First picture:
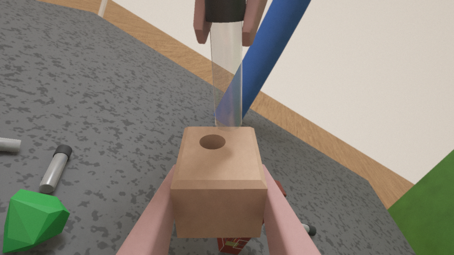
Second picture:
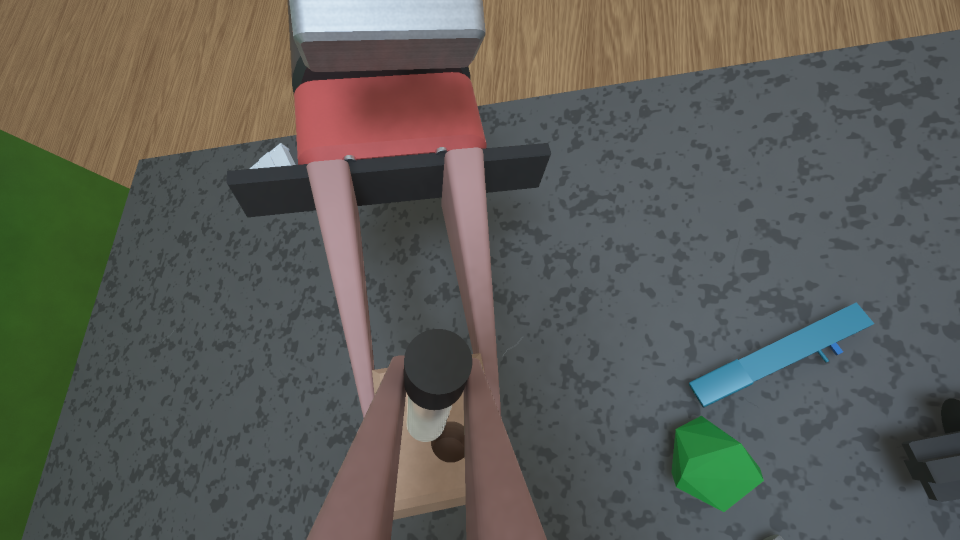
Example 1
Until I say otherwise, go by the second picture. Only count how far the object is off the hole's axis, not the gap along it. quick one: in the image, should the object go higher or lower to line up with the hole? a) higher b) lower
b
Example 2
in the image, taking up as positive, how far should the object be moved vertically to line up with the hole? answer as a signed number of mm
-2.7 mm
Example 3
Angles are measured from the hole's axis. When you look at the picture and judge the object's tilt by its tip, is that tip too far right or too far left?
The tip is too far left.
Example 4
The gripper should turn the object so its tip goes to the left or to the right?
So the tip goes to the right.
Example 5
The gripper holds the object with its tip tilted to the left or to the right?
The tip is tilted to the left.
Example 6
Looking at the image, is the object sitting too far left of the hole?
Yes
